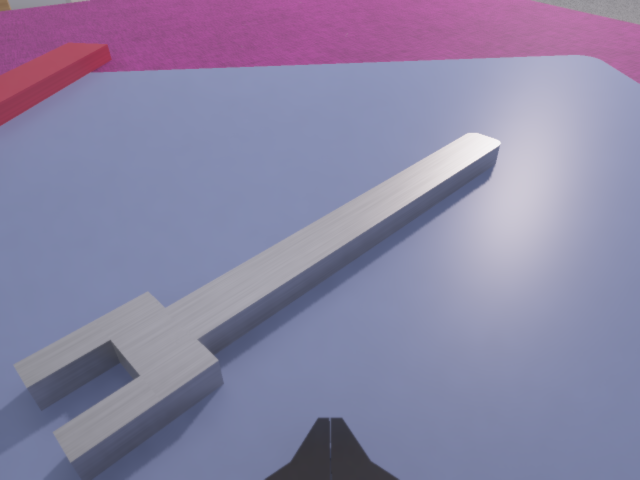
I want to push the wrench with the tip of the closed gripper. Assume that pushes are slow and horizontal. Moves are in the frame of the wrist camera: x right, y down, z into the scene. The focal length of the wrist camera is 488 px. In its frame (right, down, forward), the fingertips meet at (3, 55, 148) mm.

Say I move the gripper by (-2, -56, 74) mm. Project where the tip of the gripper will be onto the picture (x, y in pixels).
(322, 237)

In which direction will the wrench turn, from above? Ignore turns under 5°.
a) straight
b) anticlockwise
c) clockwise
a
